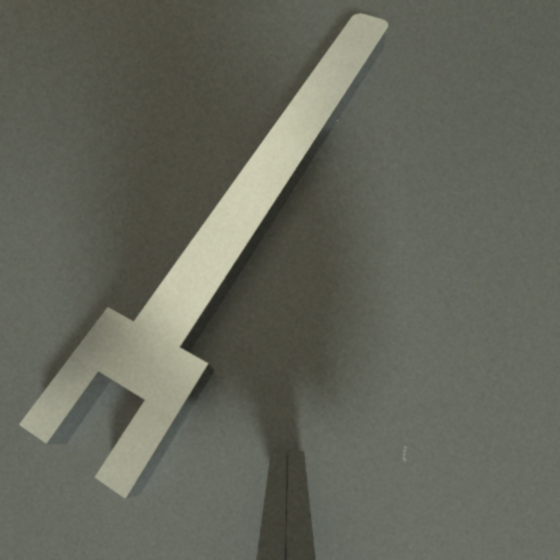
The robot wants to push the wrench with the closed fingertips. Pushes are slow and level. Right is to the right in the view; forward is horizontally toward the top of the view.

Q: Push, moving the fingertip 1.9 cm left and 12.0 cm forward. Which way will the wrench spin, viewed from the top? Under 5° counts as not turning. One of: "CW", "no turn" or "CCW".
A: no turn

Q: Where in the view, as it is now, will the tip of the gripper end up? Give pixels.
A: (241, 163)

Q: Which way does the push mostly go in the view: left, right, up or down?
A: up

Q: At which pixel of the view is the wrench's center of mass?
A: (247, 210)

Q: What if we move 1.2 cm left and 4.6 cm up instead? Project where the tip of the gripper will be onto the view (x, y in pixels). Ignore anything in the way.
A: (225, 473)
